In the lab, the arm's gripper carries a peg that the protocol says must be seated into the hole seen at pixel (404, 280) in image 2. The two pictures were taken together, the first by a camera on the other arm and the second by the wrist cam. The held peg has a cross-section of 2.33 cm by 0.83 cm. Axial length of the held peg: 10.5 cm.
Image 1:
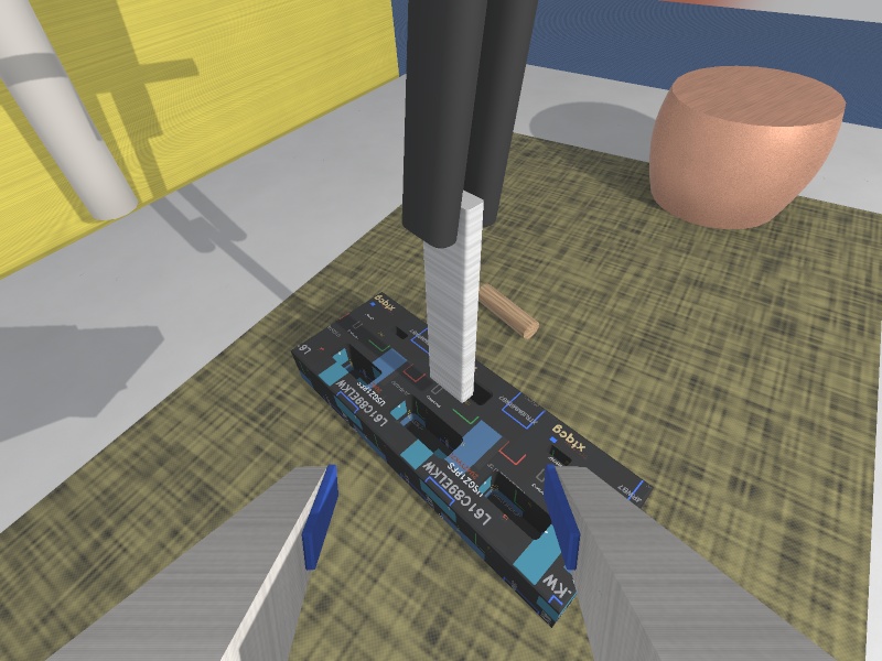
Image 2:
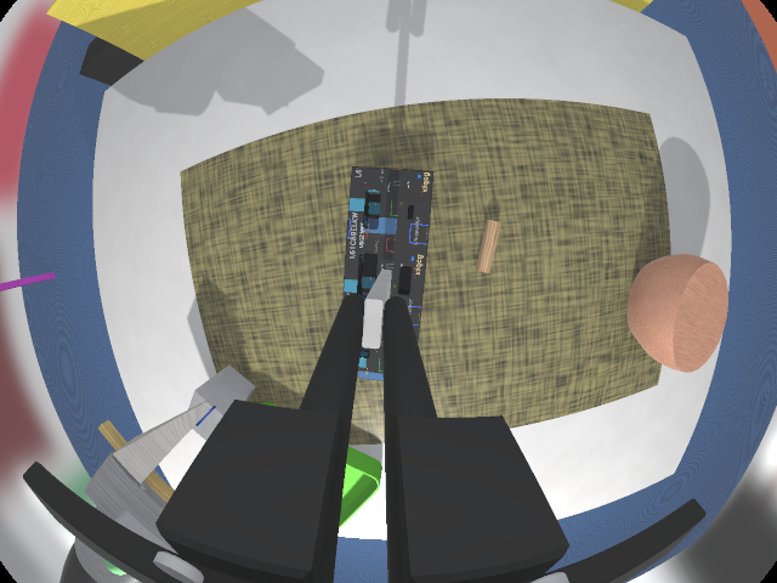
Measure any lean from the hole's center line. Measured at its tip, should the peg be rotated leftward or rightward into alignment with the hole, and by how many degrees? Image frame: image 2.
Rightward, 2°

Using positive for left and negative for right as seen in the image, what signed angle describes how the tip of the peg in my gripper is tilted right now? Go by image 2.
2°

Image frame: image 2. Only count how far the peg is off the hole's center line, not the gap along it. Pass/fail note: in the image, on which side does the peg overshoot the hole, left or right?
Left

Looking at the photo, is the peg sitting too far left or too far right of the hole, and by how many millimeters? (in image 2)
Too far left, 14.9 mm
